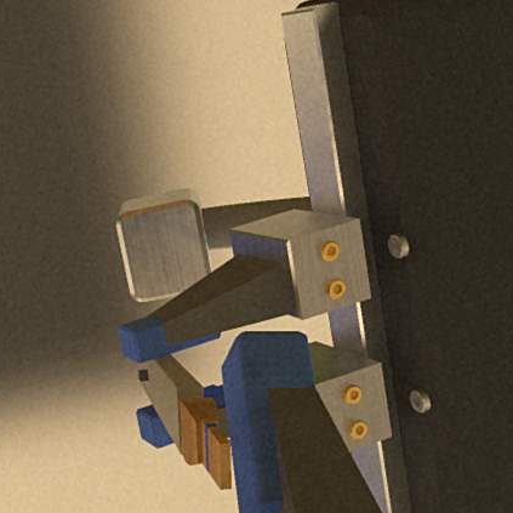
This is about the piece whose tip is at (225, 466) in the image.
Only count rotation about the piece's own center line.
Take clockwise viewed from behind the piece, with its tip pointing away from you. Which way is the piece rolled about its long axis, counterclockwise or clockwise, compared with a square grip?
Counterclockwise
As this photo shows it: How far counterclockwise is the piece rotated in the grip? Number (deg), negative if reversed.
-8
